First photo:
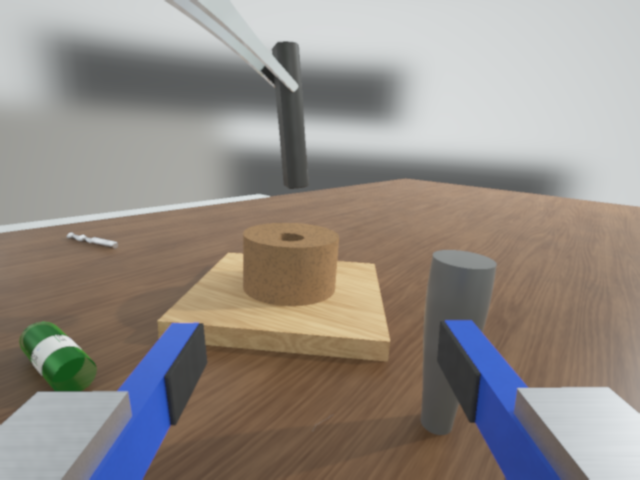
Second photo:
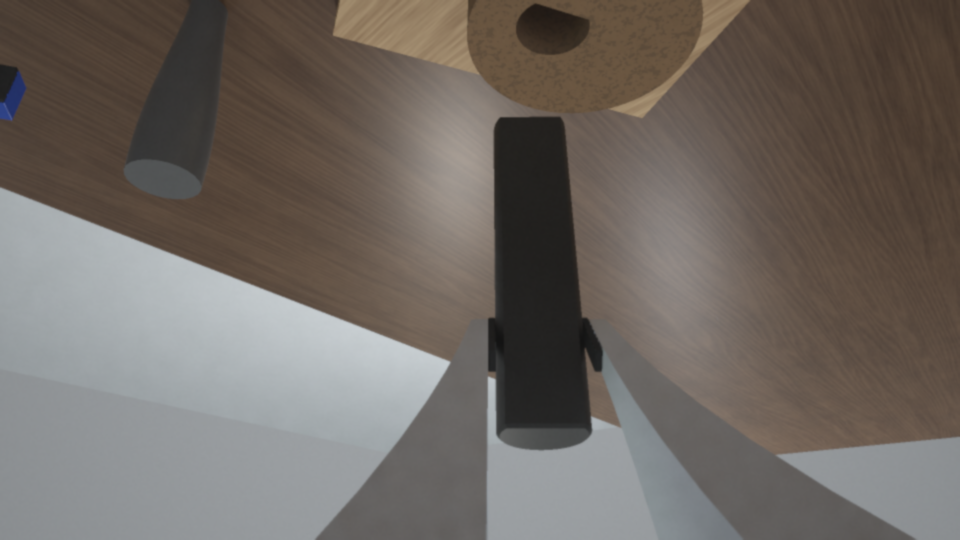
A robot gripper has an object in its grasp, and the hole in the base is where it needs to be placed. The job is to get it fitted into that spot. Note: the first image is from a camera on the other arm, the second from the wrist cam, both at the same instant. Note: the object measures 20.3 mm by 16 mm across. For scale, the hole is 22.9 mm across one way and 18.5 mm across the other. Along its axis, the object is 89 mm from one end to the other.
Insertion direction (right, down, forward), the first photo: [-0.06, 0.96, 0.27]
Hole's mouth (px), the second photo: (552, 28)
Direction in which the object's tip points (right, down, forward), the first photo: [0.06, 0.96, 0.29]
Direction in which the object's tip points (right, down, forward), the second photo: [0.00, -0.84, 0.55]
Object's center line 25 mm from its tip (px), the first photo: (291, 149)
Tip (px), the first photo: (294, 186)
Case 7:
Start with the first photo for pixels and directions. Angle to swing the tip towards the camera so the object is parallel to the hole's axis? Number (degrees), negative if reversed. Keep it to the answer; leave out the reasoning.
+1
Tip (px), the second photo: (529, 129)
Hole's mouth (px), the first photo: (288, 237)
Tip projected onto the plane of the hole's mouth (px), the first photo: (292, 239)
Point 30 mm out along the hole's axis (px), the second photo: (556, 104)
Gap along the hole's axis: 38.5 mm
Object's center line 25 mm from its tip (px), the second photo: (532, 198)
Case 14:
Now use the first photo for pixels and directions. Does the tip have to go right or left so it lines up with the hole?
Left
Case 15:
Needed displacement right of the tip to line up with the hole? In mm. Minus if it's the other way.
-2.5
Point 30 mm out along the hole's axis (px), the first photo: (290, 196)
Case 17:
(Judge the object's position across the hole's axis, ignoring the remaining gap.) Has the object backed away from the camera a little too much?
No
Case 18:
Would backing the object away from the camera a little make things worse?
No
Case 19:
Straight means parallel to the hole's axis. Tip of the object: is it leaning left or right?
Right.
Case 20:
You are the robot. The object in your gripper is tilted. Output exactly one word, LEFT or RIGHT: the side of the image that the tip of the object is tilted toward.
RIGHT
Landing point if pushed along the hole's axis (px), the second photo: (526, 29)
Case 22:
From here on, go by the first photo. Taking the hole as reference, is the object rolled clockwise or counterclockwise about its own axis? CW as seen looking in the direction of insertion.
Counterclockwise
